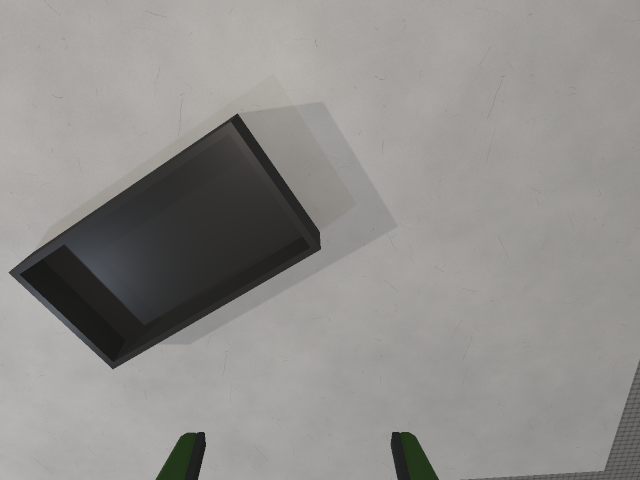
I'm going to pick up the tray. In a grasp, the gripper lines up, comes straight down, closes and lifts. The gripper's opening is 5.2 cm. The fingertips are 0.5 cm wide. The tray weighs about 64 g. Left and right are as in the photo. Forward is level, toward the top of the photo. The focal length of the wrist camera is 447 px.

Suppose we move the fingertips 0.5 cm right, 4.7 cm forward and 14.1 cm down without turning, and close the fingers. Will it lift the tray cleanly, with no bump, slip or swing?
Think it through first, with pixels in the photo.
Open fingertips: [260, 150] and [359, 152]
Their height above the table: 0.6 cm
Way in: a finger hits the tray at [253, 153].
Answer: No.
